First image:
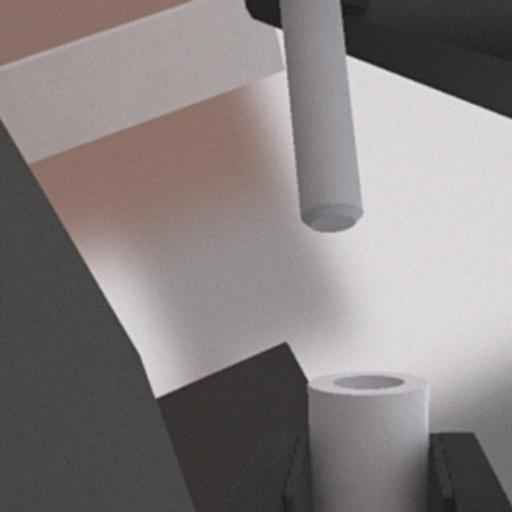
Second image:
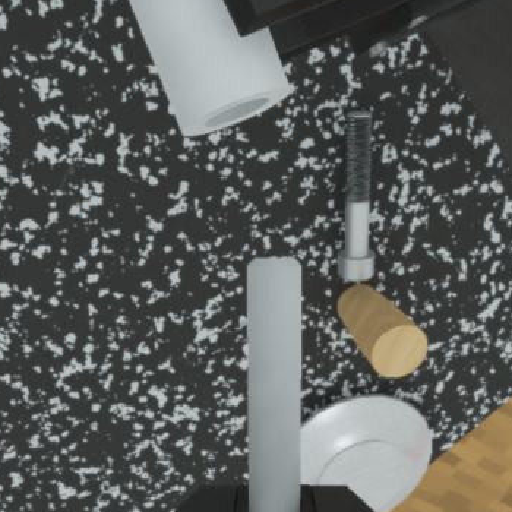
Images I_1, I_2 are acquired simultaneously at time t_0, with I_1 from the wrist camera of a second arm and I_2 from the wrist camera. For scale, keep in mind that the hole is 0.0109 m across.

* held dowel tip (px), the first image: (333, 224)
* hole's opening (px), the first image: (368, 382)
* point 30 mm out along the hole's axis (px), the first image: (366, 174)
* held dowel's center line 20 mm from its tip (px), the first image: (320, 98)
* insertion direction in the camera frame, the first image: [0.01, 0.98, 0.18]
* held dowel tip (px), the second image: (274, 258)
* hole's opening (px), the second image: (236, 112)
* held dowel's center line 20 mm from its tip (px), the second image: (274, 375)
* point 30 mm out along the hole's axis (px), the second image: (305, 293)
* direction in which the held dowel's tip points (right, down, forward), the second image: [0.00, -0.99, -0.14]
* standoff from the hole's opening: 23.2 mm
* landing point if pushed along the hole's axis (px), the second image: (222, 123)
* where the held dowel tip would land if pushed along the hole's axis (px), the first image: (335, 381)

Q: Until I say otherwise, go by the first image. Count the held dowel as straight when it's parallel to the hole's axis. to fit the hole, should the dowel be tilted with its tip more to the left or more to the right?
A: left

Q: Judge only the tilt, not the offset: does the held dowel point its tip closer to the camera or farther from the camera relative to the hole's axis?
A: closer

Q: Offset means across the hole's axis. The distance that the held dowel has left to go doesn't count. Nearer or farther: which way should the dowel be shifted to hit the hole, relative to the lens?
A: Nearer

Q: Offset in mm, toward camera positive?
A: -1.0 mm

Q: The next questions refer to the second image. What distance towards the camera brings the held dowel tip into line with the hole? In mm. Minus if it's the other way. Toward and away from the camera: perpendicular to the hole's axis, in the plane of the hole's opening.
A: 4.2

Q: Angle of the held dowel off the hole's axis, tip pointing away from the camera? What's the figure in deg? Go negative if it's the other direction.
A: 2.6

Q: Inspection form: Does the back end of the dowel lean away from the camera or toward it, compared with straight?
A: The back end leans 2.6° toward the camera.
